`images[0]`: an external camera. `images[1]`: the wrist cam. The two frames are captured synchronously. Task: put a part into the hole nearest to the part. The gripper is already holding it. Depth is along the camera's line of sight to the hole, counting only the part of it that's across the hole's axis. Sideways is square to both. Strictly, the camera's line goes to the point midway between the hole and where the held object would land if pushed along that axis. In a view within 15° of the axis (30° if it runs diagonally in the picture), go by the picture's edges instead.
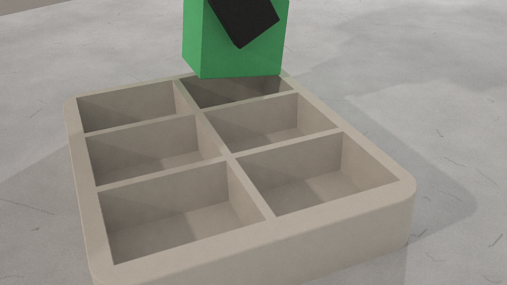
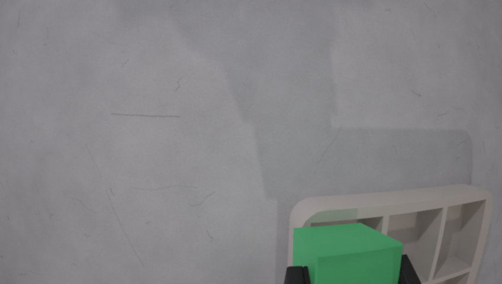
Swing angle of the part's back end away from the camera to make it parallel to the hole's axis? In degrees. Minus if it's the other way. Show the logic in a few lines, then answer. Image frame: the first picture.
If it were straight, the part would be seen about 68° from end-on
It's seen about 71° from end-on
Its back end leans 71 - 68 = 3° away from the camera, so its leading end points towards the camera
Answer: -3

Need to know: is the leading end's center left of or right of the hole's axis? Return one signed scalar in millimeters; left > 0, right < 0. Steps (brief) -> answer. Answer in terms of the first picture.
Leading end at (230, 66), hole at (234, 83)
Gap along the axis ≈ 4.7 mm
Pushed straight in, it lands at (230, 74)
Its miss has a component of 3.8 px left
Scale that way ≈ 1.96 px/mm
Offset = 3.8 / 1.96 = 1.9 mm
Answer: 1.9

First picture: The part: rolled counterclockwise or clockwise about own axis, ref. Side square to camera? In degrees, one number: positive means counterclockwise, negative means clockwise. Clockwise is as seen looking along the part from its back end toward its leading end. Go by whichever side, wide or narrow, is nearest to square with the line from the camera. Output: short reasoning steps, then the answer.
Across its leading end, its midline runs from (191, 68) to (266, 64)
Square to the camera, that would run from (190, 63) to (269, 69)
So it's rolled about 22° counterclockwise
Answer: 22

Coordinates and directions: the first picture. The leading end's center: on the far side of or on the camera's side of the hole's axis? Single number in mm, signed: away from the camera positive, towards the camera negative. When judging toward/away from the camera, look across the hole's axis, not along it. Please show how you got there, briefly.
The first picture: leading end at (230, 66), hole at (234, 83)
The second picture: leading end at (325, 268), hole at (344, 264)
Let g be the gap along the axis, d the offset away from the first picture's camera, and s the offset to the right in the first picture
s ≈ -1.9 mm
In the first picture it looks 9.0 mm out along the axis: 0.91 g + 0.41 d = 9.0
In the second picture it looks -3.9 mm out along the axis: 0.61 g - 0.66 d - 0.44 s = -3.9
Solving: g = 4.7 mm, d = 11.5 mm
Answer: 11.5
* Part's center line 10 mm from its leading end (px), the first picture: (231, 47)
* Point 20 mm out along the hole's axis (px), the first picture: (232, 45)
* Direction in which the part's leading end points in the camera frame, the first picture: [-0.09, 0.88, 0.46]
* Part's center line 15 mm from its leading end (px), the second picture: (336, 280)
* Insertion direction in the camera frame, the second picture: [-0.06, -0.07, 1.00]
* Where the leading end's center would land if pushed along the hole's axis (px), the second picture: (322, 263)

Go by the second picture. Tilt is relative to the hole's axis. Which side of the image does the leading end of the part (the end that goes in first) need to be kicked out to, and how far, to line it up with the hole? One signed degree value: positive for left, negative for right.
-4°

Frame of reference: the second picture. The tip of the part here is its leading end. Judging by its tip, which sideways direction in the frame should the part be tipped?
Right
